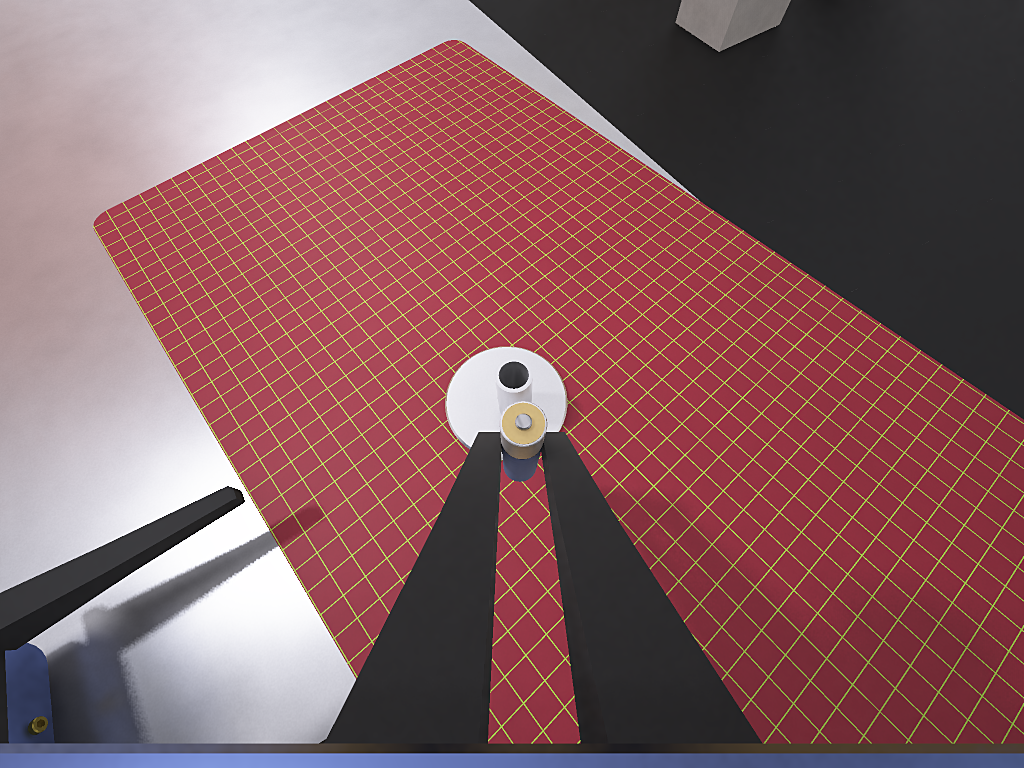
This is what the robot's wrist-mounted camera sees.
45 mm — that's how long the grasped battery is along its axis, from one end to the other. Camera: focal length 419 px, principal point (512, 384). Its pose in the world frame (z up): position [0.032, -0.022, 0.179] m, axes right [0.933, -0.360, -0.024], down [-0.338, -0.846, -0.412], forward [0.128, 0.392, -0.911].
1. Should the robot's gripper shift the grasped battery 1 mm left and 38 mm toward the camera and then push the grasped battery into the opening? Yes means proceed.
No. That move goes the wrong way. Shift the grasped battery 1 mm left and 38 mm away from the camera. Then push it straight in.
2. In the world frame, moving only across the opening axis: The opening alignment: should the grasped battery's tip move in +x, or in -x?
+x
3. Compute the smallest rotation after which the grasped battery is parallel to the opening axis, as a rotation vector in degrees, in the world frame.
[-2, -1, 0]
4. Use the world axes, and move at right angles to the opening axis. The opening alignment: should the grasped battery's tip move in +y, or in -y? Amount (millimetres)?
+y, 36 mm
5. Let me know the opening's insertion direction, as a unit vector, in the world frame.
[0.00, 0.00, -1.00]
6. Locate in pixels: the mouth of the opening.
(513, 374)
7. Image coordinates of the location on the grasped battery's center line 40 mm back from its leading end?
(523, 428)
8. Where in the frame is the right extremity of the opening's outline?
(528, 374)
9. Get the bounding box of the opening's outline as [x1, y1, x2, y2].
[498, 361, 528, 388]
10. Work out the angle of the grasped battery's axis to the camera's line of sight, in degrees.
12°
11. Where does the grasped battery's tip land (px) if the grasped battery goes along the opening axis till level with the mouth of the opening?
(520, 474)
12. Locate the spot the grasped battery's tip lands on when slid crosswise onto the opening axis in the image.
(513, 359)
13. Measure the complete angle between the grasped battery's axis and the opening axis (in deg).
2°
